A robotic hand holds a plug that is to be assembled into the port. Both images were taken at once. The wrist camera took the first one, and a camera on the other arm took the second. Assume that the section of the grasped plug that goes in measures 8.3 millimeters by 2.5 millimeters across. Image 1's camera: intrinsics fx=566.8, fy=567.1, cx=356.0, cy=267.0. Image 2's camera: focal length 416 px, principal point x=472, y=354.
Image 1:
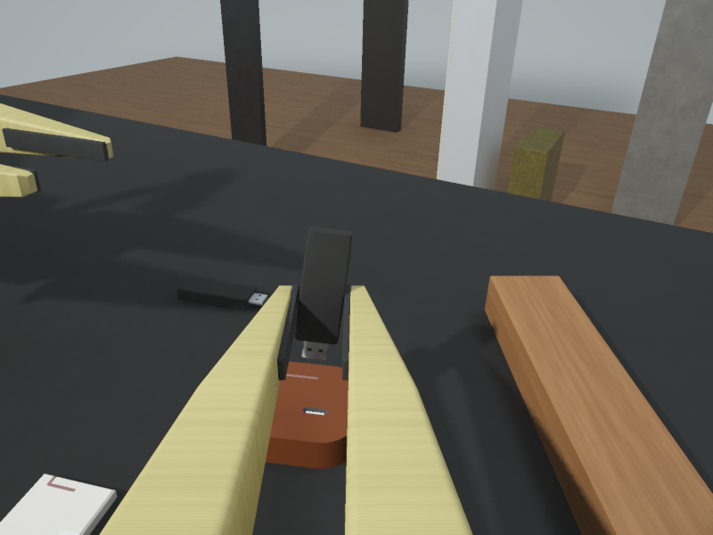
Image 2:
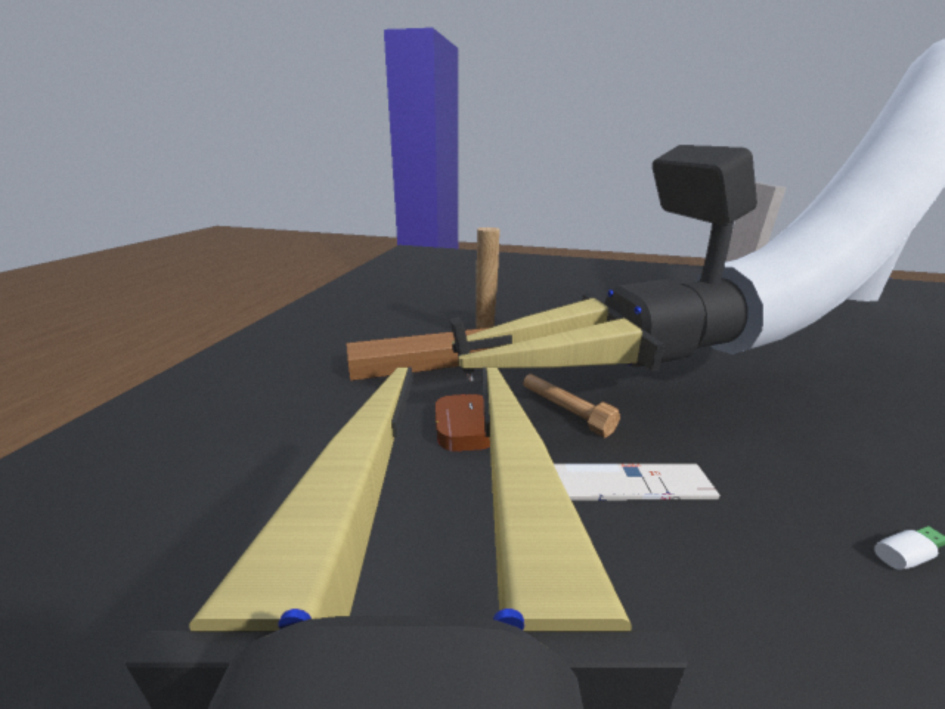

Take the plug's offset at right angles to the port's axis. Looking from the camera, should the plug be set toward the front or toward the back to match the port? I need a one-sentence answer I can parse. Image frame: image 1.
It should be set toward the front.
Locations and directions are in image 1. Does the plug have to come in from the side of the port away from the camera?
Yes
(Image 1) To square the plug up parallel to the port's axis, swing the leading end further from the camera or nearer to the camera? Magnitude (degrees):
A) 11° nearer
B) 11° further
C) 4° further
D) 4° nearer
B
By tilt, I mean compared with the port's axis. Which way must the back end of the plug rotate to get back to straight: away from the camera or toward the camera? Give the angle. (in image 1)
Toward the camera, 11°
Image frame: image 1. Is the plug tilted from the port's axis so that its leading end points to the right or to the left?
Left
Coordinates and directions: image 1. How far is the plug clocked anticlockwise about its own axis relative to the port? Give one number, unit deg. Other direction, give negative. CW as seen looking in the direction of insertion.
8
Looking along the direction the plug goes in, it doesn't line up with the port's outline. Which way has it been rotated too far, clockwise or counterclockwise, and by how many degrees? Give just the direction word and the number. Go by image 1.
counterclockwise 8
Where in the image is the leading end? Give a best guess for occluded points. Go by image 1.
x=314, y=357
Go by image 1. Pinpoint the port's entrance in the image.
x=314, y=411
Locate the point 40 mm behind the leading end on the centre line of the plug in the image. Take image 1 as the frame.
x=329, y=241
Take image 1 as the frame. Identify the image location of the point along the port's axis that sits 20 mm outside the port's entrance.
x=314, y=365
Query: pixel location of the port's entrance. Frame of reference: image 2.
x=470, y=405
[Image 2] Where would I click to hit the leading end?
x=470, y=378
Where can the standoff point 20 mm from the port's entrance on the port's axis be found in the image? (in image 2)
x=471, y=381
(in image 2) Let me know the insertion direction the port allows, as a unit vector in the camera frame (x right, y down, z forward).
[-0.02, 0.89, 0.45]
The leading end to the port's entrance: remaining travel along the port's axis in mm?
22.7 mm
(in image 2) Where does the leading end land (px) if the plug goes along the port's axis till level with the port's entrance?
x=469, y=406
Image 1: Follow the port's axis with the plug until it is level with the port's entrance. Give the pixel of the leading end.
x=315, y=409
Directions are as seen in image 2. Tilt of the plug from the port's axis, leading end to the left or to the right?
Right
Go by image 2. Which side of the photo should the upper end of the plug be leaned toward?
The right.
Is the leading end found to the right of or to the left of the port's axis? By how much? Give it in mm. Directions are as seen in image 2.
Left, 0.8 mm
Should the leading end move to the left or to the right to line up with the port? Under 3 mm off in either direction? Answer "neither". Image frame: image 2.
neither
